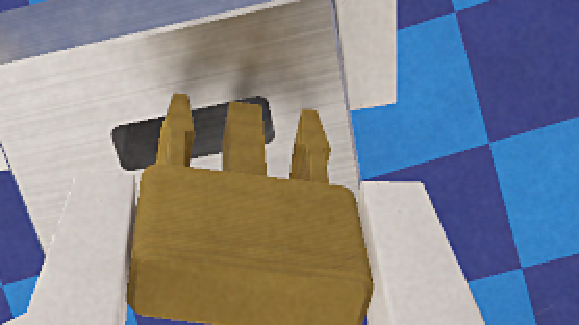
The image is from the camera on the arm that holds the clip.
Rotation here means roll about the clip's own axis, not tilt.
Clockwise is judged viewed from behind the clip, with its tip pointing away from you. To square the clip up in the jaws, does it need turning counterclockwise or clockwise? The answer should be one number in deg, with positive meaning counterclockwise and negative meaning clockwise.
6
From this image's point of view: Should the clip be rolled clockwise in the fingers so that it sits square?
No
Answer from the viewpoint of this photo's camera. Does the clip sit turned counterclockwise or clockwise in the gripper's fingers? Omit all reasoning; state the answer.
Clockwise
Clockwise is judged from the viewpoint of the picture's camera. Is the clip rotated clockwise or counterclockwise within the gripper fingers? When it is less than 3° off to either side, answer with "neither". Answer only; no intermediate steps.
Clockwise
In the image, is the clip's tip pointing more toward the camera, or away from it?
Away
